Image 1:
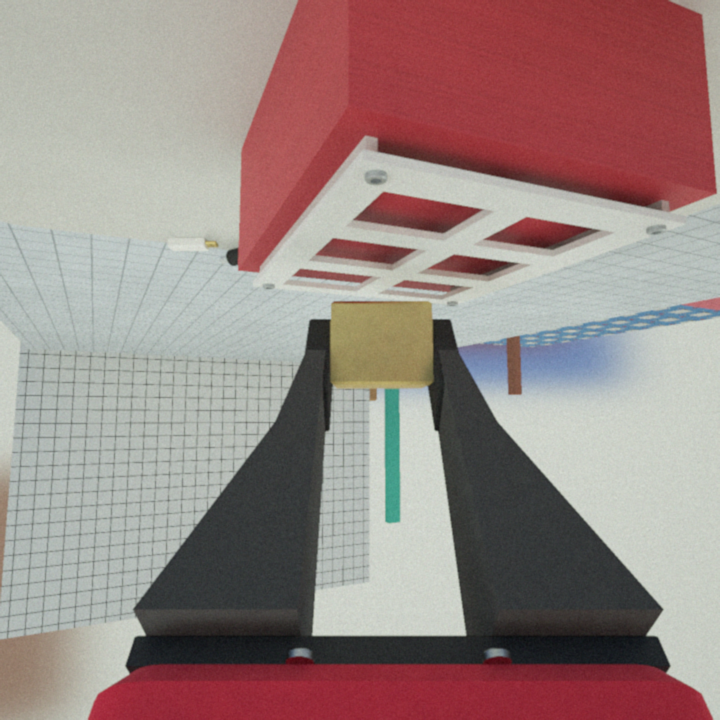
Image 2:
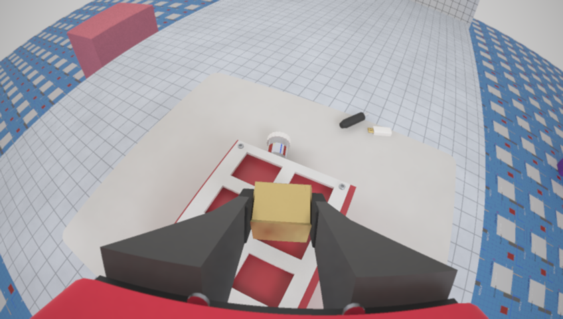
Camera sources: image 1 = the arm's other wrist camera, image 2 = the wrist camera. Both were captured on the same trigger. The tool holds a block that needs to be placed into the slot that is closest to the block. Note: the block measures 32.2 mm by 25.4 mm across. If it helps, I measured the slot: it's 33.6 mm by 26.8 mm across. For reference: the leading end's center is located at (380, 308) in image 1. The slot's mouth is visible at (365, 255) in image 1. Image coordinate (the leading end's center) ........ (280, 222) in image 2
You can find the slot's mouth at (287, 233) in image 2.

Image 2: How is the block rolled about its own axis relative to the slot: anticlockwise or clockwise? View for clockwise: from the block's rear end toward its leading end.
anticlockwise
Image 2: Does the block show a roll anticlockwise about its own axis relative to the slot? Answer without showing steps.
yes
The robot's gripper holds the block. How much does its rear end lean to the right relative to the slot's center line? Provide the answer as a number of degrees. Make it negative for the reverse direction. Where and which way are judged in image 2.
0
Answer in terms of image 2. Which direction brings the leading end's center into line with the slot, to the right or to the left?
right
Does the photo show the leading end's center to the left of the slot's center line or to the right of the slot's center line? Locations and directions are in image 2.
left
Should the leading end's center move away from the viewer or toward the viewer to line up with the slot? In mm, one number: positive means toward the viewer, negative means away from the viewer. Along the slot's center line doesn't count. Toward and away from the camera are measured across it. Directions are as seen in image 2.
-1
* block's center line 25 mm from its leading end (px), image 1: (380, 381)
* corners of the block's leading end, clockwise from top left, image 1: (334, 301), (428, 301), (420, 315), (337, 315)
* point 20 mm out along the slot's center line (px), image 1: (365, 312)
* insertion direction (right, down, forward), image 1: [0.00, -0.99, 0.12]
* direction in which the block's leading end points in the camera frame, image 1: [0.00, -0.99, 0.12]
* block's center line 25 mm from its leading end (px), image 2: (282, 203)
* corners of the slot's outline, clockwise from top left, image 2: (273, 208), (316, 227), (301, 260), (256, 239)
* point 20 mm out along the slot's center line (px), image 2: (288, 221)
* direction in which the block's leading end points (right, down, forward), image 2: [-0.03, 0.62, 0.78]
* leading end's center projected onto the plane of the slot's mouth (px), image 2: (280, 234)
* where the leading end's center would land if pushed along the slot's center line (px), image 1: (379, 255)
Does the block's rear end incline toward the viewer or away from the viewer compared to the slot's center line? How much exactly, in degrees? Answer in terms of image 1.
0 deg
